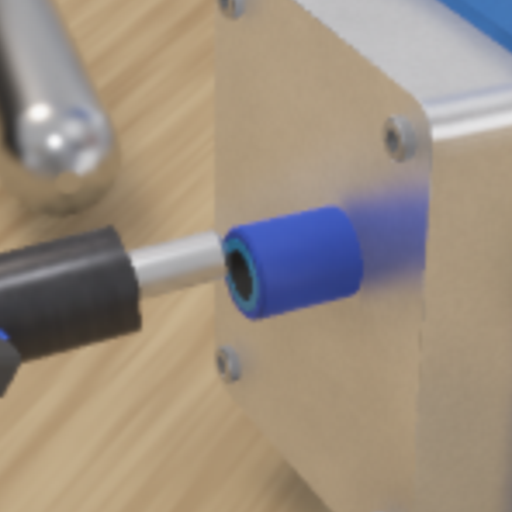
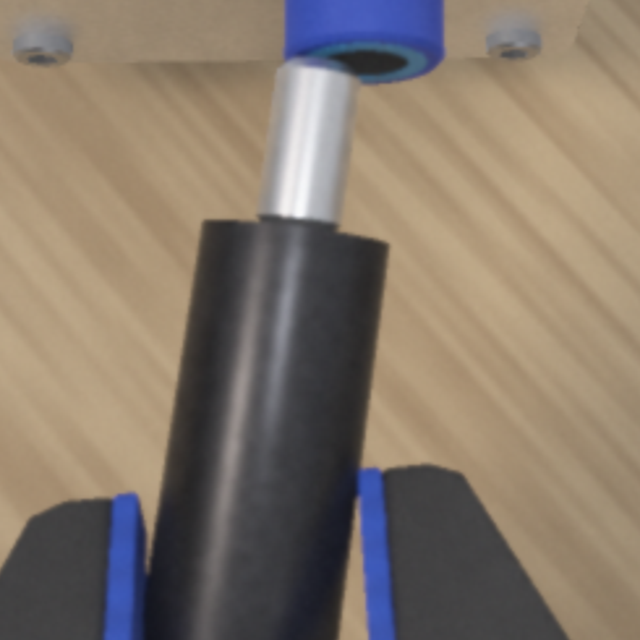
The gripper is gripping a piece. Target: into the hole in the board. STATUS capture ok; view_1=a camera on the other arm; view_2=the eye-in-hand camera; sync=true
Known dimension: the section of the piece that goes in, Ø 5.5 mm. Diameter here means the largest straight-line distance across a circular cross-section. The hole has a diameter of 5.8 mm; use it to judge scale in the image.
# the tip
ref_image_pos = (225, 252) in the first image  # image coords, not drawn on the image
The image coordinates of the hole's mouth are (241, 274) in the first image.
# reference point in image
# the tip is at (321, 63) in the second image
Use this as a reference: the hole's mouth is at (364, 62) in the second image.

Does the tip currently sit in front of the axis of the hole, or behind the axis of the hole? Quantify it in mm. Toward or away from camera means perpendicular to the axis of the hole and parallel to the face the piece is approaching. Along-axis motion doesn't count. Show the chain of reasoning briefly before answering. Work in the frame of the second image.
The second image: tip at (321, 63), hole at (364, 62)
The first image: tip at (225, 252), hole at (241, 274)
Let g be the gap along the axis, d the offset away from the second image's camera, and s the offset to the right in the second image
s ≈ -2.8 mm
In the second image it looks 0.0 mm out along the axis: 0.95 g + 0.31 d = 0.0
In the first image it looks -2.8 mm across the axis (down is positive): 0.83 d + 0.56 s = -2.8
Solving: g = 0.5 mm, d = -1.5 mm
Answer: in front, 1.5 mm
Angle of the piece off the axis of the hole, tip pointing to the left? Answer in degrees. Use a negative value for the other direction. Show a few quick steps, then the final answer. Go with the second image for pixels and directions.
Tip at (321, 63)
30 mm back along its center line: (251, 546)
If it were straight, that would be at (320, 551)
The difference has a component of 71.0 px to the left
At about 16.95 px/mm, that's 71.0 / 16.95 = 4.2 mm
Its tail end leans asin(4.2 / 30) = 8° that way, so its tip points to the right
Answer: -8
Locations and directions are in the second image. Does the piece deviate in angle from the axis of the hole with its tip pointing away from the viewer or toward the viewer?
toward
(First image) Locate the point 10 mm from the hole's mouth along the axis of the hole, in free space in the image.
(153, 295)
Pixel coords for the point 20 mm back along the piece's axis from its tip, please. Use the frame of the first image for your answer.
(39, 301)
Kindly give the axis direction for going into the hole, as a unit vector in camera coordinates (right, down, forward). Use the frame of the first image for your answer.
[0.79, -0.19, 0.59]
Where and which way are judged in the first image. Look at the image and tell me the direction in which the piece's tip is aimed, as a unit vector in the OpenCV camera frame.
[0.87, -0.24, 0.43]
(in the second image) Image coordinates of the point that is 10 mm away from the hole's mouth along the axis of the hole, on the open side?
(366, 212)
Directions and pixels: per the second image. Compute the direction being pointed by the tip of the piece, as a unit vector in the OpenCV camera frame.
[0.11, -0.97, 0.22]
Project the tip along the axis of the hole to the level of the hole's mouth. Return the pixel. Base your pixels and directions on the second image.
(321, 56)
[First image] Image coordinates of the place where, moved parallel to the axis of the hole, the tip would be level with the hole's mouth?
(230, 251)
